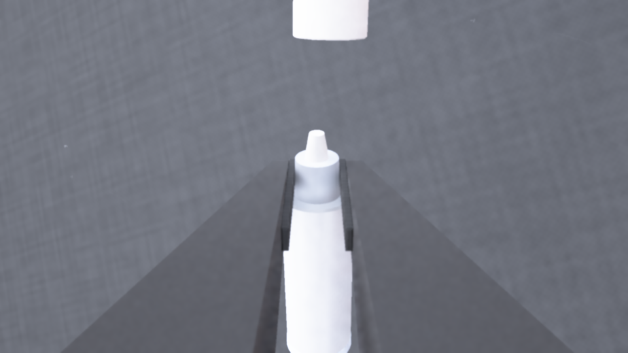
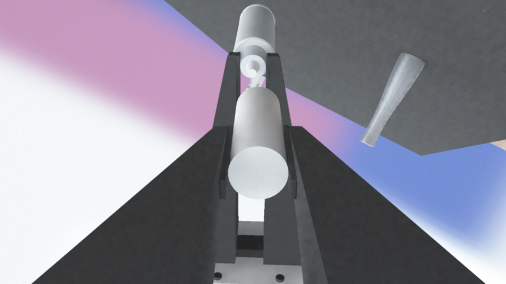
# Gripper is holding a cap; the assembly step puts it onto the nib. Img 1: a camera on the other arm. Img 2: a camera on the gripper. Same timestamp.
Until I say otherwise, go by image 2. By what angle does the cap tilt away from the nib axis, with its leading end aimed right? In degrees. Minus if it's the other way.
-1
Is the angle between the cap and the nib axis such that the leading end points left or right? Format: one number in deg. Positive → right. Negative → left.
-1
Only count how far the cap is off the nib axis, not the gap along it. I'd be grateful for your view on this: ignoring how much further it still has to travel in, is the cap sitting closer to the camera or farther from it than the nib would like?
farther
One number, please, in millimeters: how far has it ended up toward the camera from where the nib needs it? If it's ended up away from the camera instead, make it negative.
-3 mm
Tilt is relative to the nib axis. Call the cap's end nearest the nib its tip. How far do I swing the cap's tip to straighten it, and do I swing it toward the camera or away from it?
9°, toward the camera
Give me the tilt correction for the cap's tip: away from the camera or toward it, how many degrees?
Toward the camera, 9°
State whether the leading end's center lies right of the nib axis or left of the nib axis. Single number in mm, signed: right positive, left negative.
+4
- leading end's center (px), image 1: (330, 37)
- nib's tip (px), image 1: (316, 133)
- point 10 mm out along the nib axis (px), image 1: (316, 96)
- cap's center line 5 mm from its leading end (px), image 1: (330, 14)
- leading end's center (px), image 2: (258, 107)
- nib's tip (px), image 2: (252, 73)
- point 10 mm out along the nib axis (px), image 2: (251, 83)
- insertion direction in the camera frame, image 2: [0.04, -0.55, 0.84]
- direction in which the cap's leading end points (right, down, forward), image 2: [0.00, -0.42, 0.91]
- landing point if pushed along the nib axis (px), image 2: (259, 79)
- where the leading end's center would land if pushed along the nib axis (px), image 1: (330, 137)
